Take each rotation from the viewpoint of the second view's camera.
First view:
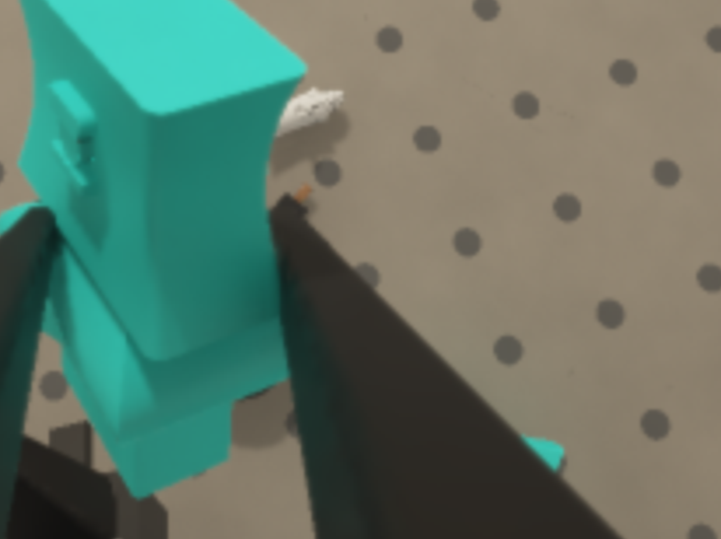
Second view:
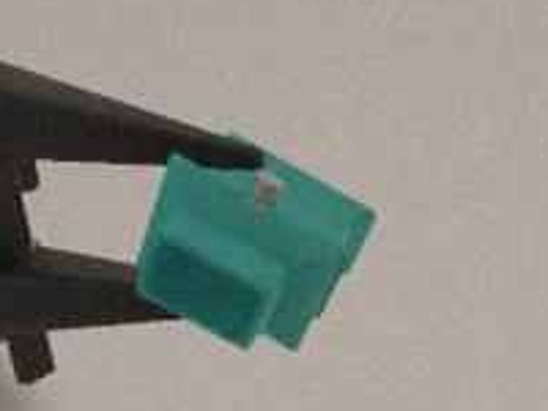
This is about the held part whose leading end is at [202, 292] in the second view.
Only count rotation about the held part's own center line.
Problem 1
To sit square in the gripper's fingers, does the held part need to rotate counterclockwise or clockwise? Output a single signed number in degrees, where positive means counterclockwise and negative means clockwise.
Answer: 28
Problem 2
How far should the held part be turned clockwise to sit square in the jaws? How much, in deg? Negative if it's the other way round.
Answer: -28
